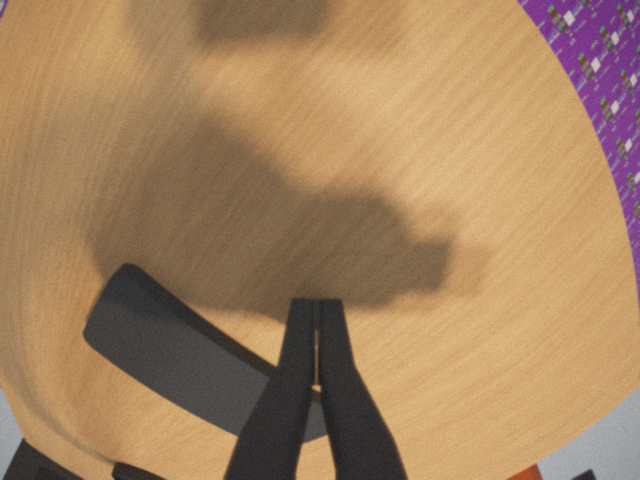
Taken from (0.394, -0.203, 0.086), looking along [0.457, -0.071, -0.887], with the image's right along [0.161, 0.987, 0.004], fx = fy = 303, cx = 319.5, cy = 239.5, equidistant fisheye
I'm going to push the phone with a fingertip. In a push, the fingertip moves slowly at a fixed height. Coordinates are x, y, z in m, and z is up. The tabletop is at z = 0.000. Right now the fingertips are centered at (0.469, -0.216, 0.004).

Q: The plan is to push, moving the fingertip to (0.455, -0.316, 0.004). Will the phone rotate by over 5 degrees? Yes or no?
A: Yes

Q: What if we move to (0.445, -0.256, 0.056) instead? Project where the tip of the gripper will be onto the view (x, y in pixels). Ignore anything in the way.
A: (131, 401)
